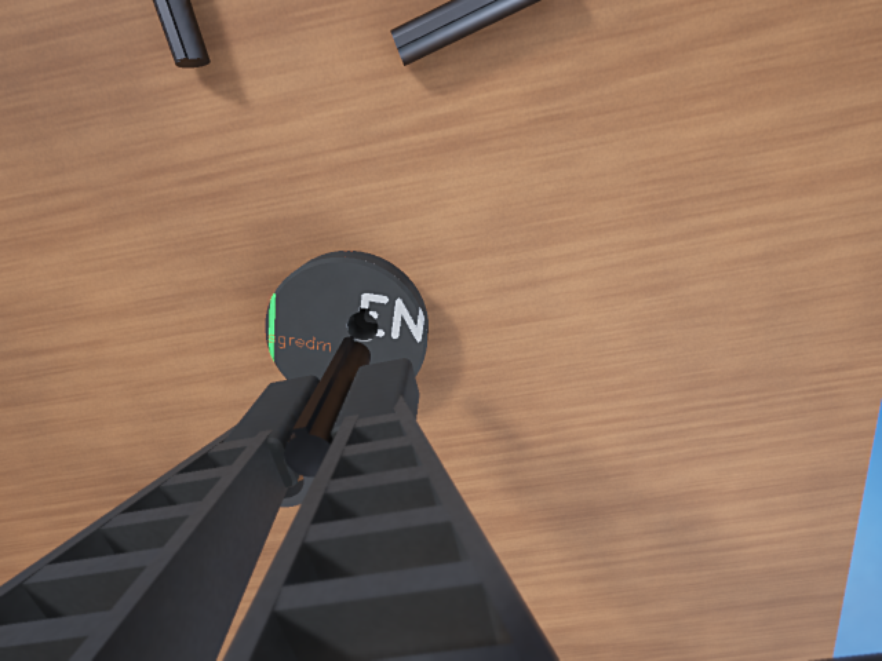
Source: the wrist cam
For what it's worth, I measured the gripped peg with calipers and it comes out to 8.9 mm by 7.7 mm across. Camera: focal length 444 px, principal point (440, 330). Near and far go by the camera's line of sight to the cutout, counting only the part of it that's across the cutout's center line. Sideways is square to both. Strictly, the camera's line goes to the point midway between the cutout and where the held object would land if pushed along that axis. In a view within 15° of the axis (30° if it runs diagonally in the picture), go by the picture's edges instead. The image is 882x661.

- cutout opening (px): (362, 327)
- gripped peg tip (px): (354, 356)
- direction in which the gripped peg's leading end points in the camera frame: [-0.01, -0.33, 0.94]
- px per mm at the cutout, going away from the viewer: 3.4
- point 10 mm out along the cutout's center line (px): (355, 340)
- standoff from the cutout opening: 17.8 mm
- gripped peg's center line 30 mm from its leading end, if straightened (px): (321, 427)
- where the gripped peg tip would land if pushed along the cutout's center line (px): (367, 329)

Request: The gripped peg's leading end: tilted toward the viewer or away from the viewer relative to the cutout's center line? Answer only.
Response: away

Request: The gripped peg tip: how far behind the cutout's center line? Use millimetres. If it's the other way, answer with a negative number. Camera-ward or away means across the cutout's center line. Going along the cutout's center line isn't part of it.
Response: +0.2

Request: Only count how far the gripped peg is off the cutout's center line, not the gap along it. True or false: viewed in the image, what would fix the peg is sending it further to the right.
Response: False

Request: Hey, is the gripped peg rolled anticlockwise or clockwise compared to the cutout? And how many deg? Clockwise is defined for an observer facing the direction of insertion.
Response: anticlockwise, 21 deg

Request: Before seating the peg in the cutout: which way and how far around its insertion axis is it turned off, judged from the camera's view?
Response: counterclockwise 21°
